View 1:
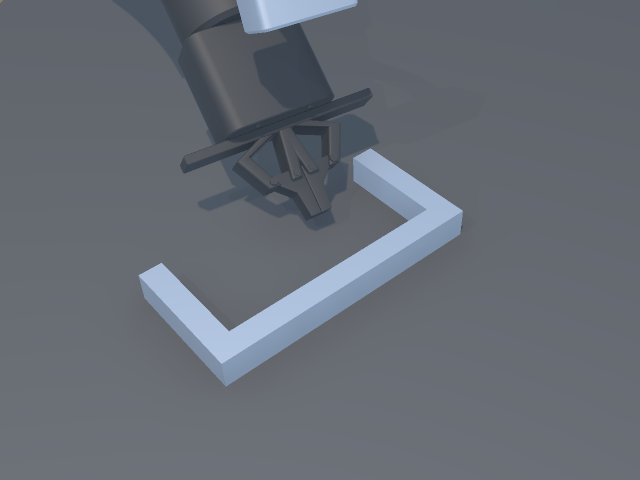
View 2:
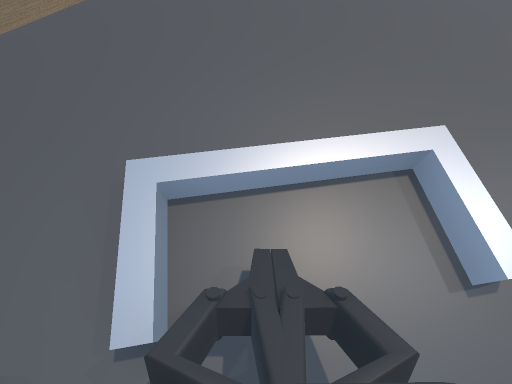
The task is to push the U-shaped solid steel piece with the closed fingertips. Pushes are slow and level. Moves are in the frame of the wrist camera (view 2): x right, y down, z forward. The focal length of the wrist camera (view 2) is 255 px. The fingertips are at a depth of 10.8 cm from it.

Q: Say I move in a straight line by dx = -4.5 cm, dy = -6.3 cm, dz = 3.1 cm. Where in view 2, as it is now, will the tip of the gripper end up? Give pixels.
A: (185, 131)

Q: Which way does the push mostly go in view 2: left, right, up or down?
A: up

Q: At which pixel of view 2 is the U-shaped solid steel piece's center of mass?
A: (303, 191)

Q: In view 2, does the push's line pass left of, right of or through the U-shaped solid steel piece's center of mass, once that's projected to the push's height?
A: Left of it

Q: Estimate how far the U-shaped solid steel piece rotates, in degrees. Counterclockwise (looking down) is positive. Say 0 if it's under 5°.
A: -16

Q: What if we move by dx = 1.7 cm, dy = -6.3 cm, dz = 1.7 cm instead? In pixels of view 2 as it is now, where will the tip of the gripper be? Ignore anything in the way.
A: (303, 123)

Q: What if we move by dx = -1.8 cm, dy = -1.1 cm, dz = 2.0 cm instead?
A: (232, 229)
